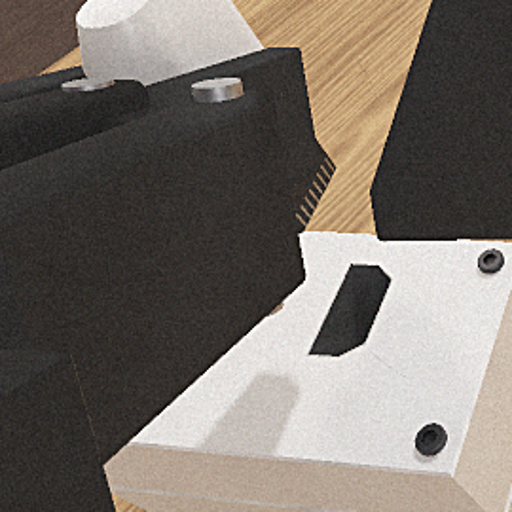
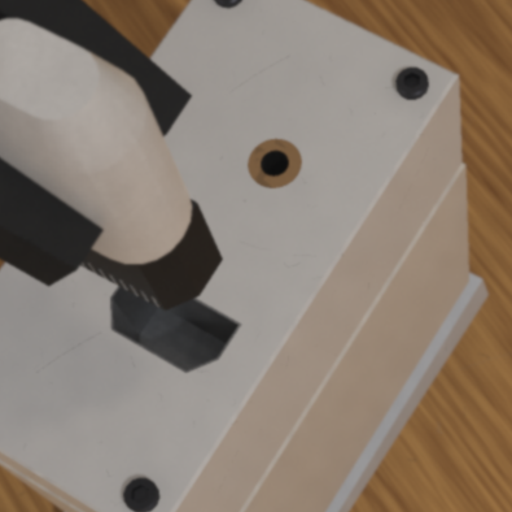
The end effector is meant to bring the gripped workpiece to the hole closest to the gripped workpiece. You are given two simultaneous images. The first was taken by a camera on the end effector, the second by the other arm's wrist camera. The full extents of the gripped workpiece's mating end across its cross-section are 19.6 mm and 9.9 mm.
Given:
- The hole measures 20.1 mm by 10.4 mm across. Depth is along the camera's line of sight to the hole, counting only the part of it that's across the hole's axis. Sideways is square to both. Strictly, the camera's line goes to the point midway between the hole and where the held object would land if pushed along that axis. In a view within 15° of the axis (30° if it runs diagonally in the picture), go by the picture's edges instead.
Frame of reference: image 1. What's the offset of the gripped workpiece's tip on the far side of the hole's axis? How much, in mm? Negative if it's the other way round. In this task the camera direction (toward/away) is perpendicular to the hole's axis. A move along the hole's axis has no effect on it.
2.7
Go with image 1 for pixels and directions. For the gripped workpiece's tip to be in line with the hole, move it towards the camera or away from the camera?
Towards
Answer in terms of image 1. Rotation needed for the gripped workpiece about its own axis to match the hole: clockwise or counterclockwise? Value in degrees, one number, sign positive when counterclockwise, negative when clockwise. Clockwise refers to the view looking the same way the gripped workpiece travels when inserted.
-2
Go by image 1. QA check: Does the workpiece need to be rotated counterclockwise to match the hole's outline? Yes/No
No
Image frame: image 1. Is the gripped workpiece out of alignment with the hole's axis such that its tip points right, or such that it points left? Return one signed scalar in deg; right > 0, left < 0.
1
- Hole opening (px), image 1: [354, 309]
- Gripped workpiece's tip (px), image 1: [295, 198]
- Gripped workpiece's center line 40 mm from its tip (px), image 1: [157, 28]
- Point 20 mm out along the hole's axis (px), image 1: [310, 255]
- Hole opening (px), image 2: [167, 322]
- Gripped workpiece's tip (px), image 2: [142, 258]
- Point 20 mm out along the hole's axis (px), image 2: [136, 272]
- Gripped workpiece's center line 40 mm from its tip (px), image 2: [51, 102]
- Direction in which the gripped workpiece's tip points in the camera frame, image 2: [0.09, 0.30, 0.95]
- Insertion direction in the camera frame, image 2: [0.09, 0.29, 0.95]
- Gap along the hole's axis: 31.1 mm
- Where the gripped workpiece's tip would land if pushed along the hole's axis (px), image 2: [191, 337]
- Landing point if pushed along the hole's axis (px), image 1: [365, 288]
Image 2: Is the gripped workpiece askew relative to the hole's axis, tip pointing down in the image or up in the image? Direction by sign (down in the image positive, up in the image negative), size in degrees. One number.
1
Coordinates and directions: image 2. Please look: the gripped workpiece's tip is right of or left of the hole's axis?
Right
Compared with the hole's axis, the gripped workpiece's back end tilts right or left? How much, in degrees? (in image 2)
0°
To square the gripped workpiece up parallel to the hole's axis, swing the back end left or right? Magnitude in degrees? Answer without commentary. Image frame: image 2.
0°
